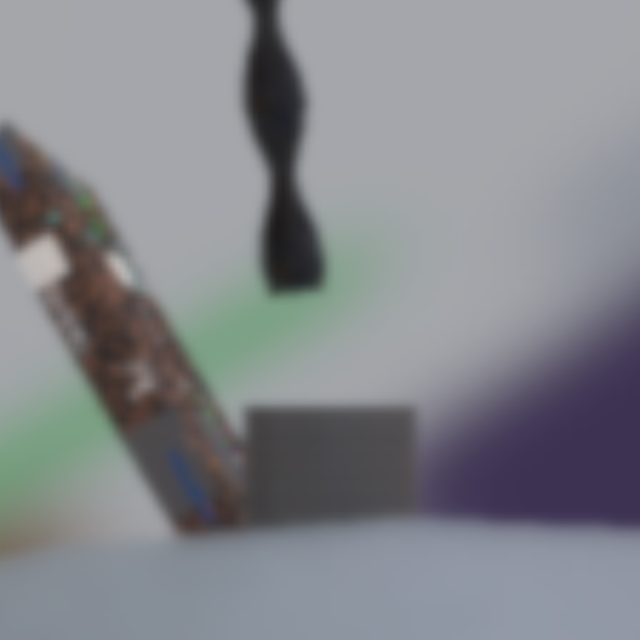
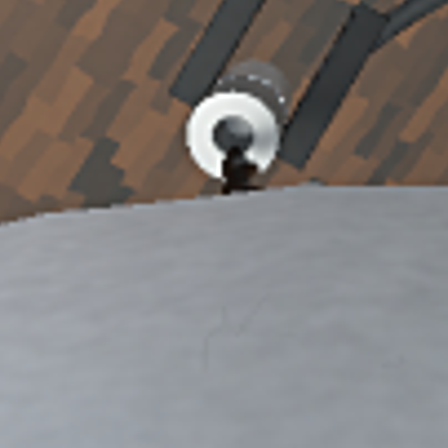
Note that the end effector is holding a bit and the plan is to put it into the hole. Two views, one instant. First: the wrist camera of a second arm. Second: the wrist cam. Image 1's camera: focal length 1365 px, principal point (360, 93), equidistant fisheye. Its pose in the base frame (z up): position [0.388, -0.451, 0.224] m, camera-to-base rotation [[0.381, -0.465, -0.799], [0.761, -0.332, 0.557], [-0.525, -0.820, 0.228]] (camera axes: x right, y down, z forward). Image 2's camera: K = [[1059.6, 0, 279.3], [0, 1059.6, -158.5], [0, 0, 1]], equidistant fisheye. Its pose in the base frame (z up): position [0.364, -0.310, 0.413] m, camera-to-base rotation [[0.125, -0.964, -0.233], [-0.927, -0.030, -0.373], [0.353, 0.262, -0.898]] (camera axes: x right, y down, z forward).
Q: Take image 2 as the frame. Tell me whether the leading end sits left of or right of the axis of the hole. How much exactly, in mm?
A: right, 2.9 mm
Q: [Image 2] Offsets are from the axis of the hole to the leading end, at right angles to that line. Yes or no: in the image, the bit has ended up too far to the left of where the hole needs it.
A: No
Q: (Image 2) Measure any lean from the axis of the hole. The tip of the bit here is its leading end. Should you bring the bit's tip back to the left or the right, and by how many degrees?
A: The right, 7.7°
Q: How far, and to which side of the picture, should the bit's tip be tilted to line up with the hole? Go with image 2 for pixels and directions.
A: 7.7° to the right
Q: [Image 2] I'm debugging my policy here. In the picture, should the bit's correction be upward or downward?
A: Upward
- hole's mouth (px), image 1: (329, 406)
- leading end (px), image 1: (296, 293)
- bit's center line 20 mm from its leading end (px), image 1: (276, 116)
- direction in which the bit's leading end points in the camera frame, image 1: [0.11, 0.98, -0.15]
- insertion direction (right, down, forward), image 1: [0.01, 0.97, -0.22]
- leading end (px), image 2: (239, 161)
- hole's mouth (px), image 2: (232, 136)
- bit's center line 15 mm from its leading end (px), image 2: (241, 180)
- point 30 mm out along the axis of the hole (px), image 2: (213, 172)
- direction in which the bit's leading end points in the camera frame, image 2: [-0.06, 0.06, 1.00]
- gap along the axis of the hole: 12.6 mm
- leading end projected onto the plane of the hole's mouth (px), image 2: (246, 146)
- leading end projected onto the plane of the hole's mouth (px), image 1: (296, 406)
